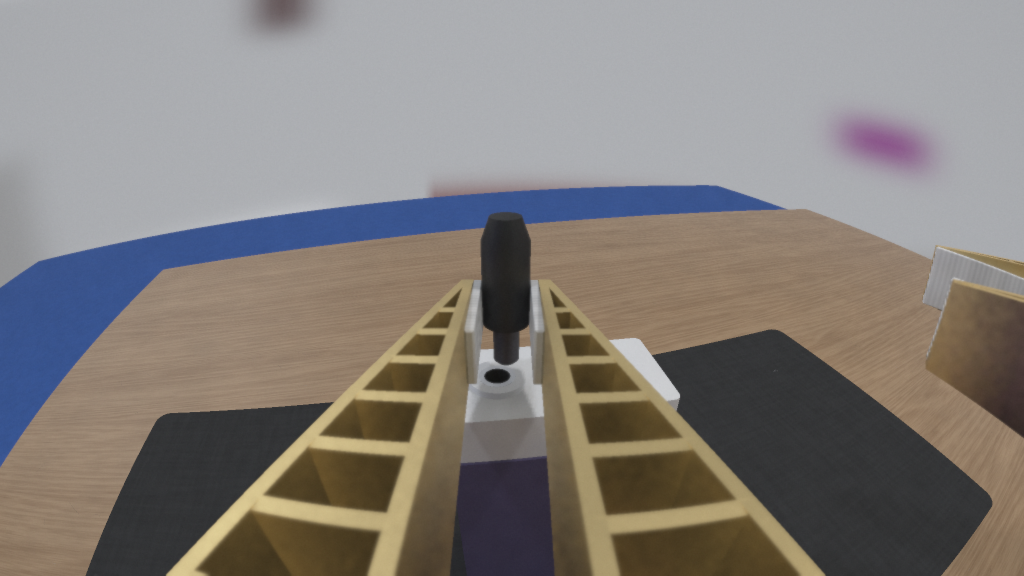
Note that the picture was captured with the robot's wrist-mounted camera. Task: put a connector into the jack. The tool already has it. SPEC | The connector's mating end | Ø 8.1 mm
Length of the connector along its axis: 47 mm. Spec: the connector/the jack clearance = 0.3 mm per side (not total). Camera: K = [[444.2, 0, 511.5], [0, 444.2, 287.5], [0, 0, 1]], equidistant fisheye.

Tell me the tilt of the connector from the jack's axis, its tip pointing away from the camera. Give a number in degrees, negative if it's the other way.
0.1
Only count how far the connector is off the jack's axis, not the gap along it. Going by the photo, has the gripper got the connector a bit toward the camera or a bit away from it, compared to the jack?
A bit toward the camera, 1.1 mm.
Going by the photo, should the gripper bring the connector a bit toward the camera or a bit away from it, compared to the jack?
A bit away from the camera, 1.1 mm.
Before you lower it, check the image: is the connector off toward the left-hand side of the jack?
No
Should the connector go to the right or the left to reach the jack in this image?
The left
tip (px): (506, 360)
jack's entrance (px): (497, 376)
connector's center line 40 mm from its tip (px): (505, 239)
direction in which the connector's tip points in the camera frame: [0.00, 0.91, 0.40]
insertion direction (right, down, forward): [0.00, 0.92, 0.40]
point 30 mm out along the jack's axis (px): (495, 292)
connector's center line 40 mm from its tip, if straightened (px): (505, 239)
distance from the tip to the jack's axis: 0.32 cm
